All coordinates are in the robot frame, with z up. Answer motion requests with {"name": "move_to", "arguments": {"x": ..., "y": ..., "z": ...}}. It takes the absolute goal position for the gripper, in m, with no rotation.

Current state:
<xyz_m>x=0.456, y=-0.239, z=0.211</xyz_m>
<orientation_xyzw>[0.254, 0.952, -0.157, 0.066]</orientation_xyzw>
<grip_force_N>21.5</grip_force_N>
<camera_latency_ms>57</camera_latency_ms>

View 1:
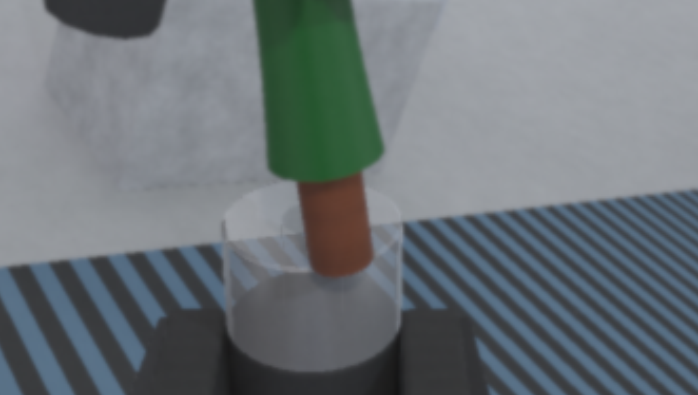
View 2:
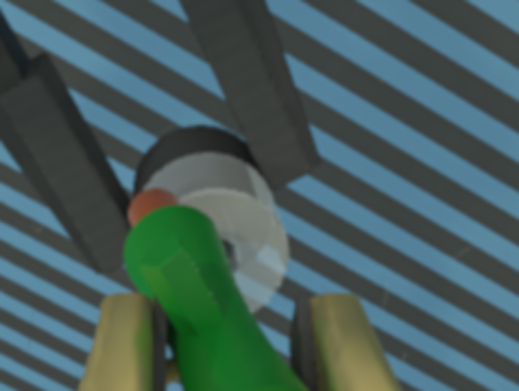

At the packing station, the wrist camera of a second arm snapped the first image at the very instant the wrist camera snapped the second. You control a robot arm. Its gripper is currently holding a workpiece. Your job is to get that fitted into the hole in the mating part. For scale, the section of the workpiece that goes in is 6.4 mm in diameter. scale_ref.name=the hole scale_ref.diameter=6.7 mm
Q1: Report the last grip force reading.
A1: 21.5 N
